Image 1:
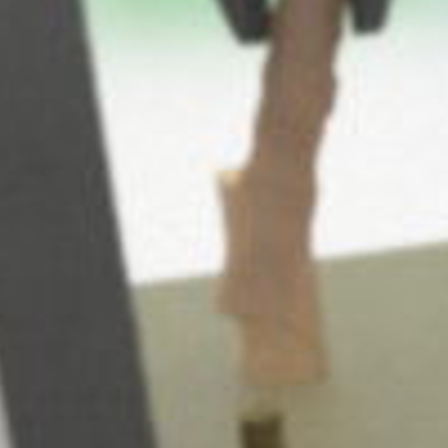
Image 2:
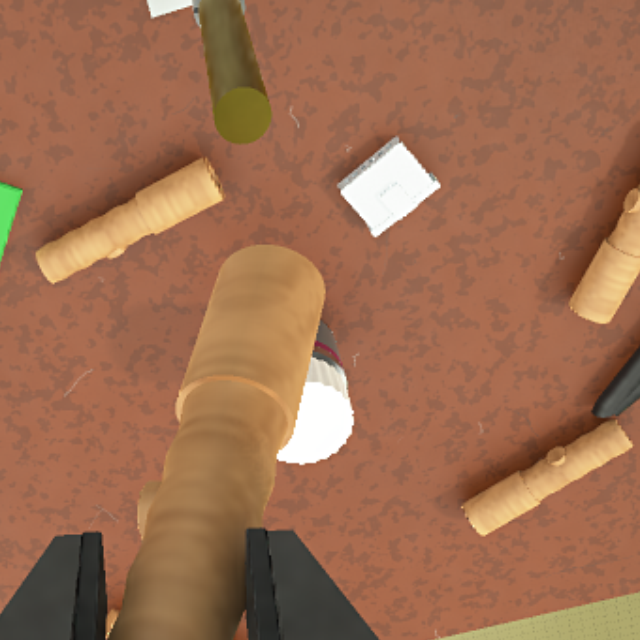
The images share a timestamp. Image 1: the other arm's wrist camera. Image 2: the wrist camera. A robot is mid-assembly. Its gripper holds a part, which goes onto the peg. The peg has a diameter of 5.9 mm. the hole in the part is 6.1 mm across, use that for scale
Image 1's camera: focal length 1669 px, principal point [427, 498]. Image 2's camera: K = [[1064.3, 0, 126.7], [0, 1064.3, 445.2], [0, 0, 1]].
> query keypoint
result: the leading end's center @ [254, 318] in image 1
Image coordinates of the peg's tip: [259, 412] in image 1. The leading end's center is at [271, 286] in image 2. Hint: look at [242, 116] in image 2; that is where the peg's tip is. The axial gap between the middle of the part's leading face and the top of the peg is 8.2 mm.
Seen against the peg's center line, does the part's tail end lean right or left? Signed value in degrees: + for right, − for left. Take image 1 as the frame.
18

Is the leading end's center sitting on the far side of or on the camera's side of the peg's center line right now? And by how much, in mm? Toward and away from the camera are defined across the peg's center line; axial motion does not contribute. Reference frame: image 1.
Far side, 15.4 mm

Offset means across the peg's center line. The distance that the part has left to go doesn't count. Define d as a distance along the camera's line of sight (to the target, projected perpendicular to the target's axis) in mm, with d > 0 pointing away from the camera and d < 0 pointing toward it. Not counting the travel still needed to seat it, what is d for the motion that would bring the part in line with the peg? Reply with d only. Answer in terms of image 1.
-15.4

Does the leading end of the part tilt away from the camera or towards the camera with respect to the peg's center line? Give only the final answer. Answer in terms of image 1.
Towards

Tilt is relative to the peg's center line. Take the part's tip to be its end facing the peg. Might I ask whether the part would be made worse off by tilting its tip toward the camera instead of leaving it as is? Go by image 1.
Yes
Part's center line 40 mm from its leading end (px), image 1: [309, 15]
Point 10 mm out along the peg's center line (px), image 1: [248, 337]
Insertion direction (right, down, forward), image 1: [0.09, 0.92, 0.38]
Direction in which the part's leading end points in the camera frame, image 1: [-0.19, 0.97, 0.17]
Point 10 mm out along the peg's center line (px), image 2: [250, 150]
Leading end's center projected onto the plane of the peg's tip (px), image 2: [264, 252]
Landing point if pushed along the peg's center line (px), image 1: [262, 376]
